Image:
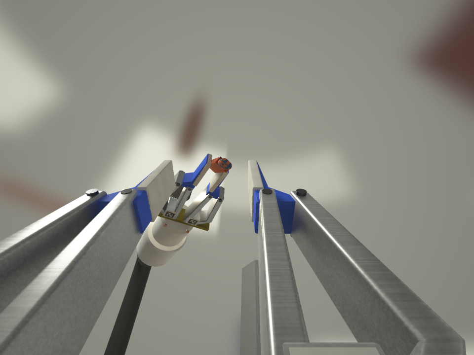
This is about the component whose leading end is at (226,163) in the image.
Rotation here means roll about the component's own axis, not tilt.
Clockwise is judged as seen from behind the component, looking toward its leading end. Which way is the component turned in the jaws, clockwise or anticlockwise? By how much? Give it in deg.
20 deg anticlockwise
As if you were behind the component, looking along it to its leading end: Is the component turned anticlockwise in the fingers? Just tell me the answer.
Yes
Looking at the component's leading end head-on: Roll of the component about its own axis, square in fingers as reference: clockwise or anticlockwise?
Clockwise
